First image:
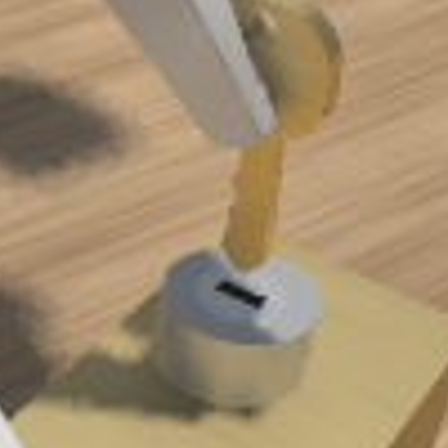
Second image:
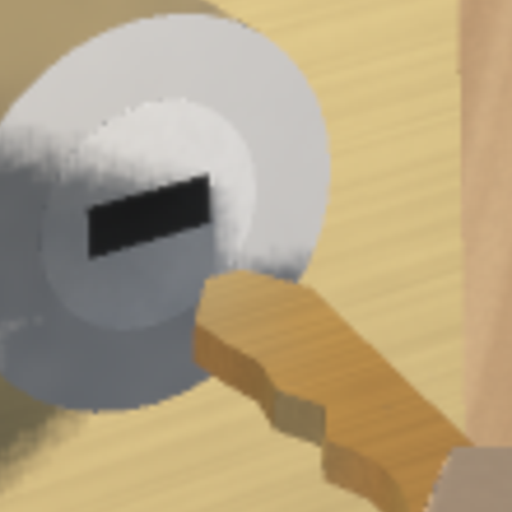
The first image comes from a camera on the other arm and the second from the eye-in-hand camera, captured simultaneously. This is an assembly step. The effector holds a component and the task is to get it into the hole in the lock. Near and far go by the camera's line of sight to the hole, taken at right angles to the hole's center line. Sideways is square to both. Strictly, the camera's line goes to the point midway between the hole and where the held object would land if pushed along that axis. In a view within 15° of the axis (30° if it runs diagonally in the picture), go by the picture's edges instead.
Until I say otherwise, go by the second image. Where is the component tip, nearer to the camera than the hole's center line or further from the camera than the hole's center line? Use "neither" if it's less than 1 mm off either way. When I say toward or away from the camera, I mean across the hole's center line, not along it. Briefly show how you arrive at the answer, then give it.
The second image: tip at [222, 294], hole at [149, 215]
The first image: tip at [244, 265], hole at [241, 294]
Let g be the gap along the axis, d the offset away from the second image's camera, and s the offset downward in the second image
s ≈ 1.0 mm
In the second image it looks 5.4 mm out along the axis: 0.6 g + 0.8 d = 5.4
In the first image it looks 3.8 mm out along the axis: 0.81 g - 0.55 d - 0.22 s = 3.8
Solving: g = 6.3 mm, d = 2.0 mm
Final answer: further

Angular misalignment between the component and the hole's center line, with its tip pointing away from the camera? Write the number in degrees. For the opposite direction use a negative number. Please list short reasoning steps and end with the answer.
If it were straight, the component would be seen about 39° from end-on
It's seen about 45° from end-on
Its rear end leans 45 - 39 = 6° further from the camera, so its tip points nearer to the camera
Final answer: -6

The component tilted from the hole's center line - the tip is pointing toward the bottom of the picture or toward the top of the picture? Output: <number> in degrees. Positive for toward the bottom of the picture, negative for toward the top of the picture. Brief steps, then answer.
Tip at [222, 294]
10 mm back along its center line: [324, 396]
If it were straight, that would be at [325, 371]
The difference has a component of 21.1 px toward the bottom of the picture
At about 20.86 px/mm, that's 21.1 / 20.86 = 1.0 mm
Its rear end leans asin(1.0 / 10) = 6° that way, so its tip points toward the top of the picture
Final answer: -6

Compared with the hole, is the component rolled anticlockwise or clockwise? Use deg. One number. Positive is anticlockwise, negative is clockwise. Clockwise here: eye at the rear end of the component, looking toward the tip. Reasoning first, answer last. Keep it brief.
Across its tip, its midline runs from [205, 299] to [239, 288]
Matched to the hole, that would run from [204, 299] to [239, 288]
So it's rolled about 1° clockwise
Final answer: -1
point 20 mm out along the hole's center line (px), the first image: [263, 172]
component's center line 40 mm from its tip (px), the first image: [267, 15]
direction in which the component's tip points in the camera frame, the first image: [0.05, 0.78, 0.63]
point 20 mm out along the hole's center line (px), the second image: [353, 365]
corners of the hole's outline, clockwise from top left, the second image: [86, 207], [209, 172], [211, 222], [89, 259]
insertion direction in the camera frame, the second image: [-0.59, -0.26, 0.77]
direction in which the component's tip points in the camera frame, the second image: [-0.58, -0.39, 0.72]
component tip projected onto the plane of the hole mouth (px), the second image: [161, 248]
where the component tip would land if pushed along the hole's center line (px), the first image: [237, 303]
